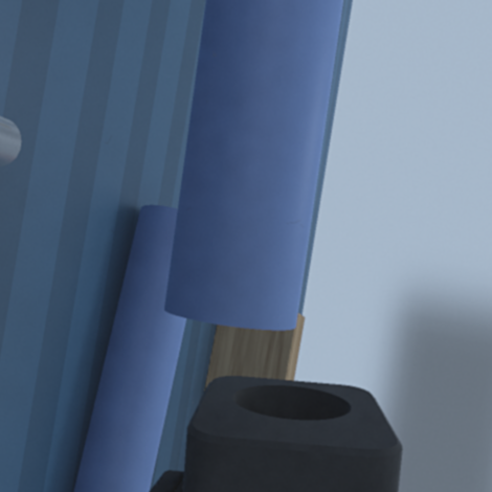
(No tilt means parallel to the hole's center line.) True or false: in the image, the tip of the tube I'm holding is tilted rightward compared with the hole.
False

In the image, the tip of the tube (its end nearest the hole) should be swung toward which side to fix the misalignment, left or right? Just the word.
right

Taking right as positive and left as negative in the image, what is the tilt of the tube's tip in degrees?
-3°

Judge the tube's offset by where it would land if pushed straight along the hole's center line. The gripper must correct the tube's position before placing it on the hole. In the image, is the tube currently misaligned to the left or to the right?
To the left

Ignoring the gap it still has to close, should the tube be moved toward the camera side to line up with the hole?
No

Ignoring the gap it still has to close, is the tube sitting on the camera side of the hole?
Yes

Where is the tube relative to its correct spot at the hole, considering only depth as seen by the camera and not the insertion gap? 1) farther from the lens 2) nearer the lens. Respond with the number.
2

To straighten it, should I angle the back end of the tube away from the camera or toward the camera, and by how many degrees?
Toward the camera, 2 degrees

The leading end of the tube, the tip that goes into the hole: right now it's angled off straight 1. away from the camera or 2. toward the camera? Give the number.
2

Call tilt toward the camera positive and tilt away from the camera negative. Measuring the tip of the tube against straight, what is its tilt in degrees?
+2°
